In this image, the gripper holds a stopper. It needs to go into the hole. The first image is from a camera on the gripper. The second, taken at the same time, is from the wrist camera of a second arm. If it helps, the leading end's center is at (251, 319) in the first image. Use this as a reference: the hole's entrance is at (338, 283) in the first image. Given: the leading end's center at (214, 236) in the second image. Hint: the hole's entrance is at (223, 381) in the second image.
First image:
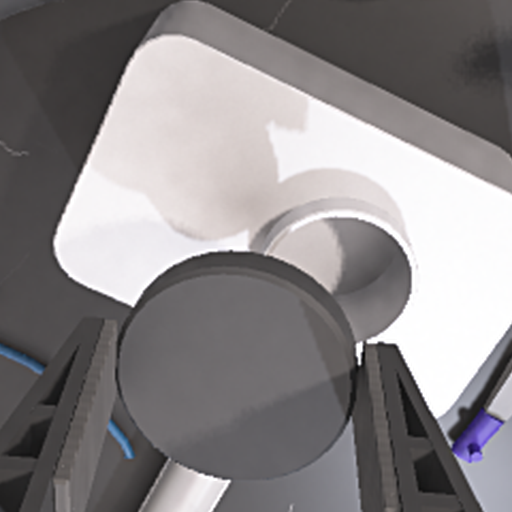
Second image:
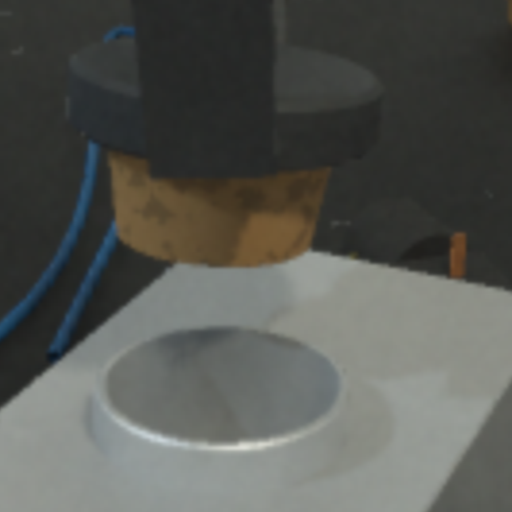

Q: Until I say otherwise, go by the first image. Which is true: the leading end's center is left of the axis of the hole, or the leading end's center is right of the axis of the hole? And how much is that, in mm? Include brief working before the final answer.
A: Leading end at (251, 319), hole at (338, 283)
Gap along the axis ≈ 12.5 mm
Pushed straight in, it lands at (253, 288)
Its miss has a component of 85.0 px left
Scale that way ≈ 4.96 px/mm
Offset = 85.0 / 4.96 = 17.1 mm
Final answer: Left, 17.1 mm
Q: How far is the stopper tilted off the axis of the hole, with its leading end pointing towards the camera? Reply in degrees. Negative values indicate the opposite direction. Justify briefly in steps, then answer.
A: If it were straight, the stopper would be seen about 31° from end-on
It's seen about 28° from end-on
Its back end leans 31 - 28 = 3° towards the camera, so its leading end points away from the camera
Final answer: -3
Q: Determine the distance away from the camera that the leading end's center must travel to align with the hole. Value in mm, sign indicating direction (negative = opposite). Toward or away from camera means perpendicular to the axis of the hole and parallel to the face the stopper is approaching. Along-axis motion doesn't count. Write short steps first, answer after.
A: The first image: leading end at (251, 319), hole at (338, 283)
The second image: leading end at (214, 236), hole at (223, 381)
Let g be the gap along the axis, d the offset away from the first image's camera, and s the offset to the right in the first image
s ≈ -17.1 mm
In the first image it looks 4.8 mm out along the axis: 0.47 g + 0.88 d + 0.09 s = 4.8
In the second image it looks 19.1 mm out along the axis: 0.88 g - 0.03 d - 0.47 s = 19.1
Solving: g = 12.6 mm, d = 0.5 mm
Final answer: -0.5
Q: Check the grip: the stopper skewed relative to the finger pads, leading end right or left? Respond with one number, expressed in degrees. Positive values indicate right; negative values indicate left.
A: 6
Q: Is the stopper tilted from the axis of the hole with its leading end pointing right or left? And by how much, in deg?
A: Right, 6°
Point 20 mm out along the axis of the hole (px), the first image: (344, 335)
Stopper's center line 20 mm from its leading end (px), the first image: (235, 372)
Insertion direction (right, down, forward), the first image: [0.05, -0.42, 0.91]
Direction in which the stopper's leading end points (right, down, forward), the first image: [0.15, -0.36, 0.92]
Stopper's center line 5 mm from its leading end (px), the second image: (217, 200)
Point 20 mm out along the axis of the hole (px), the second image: (227, 236)
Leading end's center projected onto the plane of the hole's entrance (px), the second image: (212, 320)
